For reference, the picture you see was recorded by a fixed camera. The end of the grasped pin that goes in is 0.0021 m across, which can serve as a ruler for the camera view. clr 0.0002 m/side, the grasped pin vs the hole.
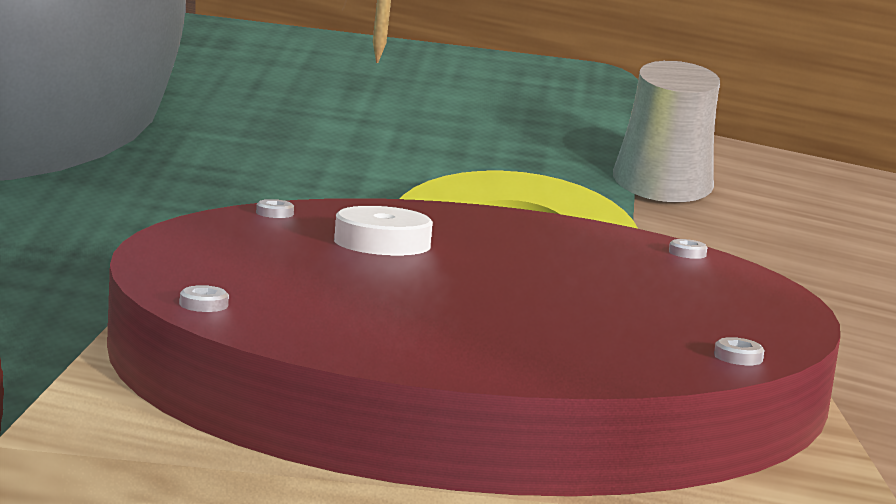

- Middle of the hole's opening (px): (384, 216)
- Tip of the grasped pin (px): (377, 62)
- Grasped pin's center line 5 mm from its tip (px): (380, 29)
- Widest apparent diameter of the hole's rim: 15 px
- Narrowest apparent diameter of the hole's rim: 3 px
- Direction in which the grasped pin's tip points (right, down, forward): [-0.12, 0.96, 0.26]
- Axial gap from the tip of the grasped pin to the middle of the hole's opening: 24 mm
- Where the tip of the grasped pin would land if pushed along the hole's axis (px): (365, 218)
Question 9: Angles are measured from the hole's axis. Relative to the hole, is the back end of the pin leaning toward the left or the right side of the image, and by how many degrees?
Toward the right side, 2 degrees
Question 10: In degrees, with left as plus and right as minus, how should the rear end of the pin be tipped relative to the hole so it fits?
+2°
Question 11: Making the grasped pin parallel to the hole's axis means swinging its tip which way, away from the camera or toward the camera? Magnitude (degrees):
Toward, 2°
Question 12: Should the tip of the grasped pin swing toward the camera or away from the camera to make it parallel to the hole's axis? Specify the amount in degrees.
Toward, 2°
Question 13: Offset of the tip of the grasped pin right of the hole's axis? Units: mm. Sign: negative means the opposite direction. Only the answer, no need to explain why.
-3
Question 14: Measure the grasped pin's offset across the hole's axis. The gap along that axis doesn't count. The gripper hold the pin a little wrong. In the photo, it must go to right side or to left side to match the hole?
Right side
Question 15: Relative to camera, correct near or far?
Far
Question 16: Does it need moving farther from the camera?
Yes.
